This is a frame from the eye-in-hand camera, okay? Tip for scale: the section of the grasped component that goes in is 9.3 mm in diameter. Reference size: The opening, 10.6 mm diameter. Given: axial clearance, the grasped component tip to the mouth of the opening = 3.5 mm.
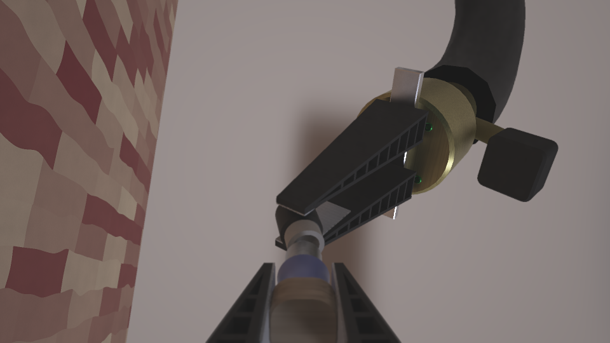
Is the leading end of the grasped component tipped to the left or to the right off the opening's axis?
right

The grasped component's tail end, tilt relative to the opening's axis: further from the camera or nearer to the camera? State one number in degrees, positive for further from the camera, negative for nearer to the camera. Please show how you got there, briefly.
If it were straight, the grasped component would be seen about 40° from end-on
It's seen about 22° from end-on
Its tail end leans 40 - 22 = 18° nearer to the camera, so its leading end points further from the camera
Answer: -18

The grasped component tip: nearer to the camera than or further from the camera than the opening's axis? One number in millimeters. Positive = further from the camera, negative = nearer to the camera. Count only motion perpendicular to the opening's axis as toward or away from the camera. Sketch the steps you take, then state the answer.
Leading end at (303, 251), opening at (306, 246)
Gap along the axis ≈ 3.5 mm
Pushed straight in, it lands at (301, 245)
Its miss has a component of 1.7 px nearer to the camera
Scale that way ≈ 2.04 px/mm
Offset = 1.7 / 2.04 = 0.8 mm
Answer: -0.8

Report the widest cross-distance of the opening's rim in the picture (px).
28 px

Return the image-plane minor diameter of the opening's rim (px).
21 px

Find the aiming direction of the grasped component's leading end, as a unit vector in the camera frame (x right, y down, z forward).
[0.00, -0.19, 0.98]

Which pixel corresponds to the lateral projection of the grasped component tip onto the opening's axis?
(308, 251)
